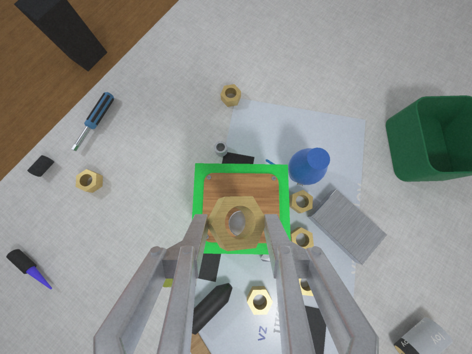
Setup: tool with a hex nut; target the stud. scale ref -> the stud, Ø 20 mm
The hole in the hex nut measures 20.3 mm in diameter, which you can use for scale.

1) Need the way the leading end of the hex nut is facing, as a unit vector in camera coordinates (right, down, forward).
[-0.34, 0.18, 0.92]
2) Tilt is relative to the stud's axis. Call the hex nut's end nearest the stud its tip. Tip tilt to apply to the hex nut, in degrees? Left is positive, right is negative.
-20°
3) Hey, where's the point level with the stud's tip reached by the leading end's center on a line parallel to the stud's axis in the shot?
(232, 221)
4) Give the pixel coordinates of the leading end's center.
(231, 221)
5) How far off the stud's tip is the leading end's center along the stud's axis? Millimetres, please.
Hard to tell when looking along the axis: probably 4 to 20 mm. A side view would settle it.
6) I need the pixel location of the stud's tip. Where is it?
(241, 223)
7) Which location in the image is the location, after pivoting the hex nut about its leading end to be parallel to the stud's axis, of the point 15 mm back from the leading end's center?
(231, 222)
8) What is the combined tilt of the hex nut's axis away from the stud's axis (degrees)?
20 deg
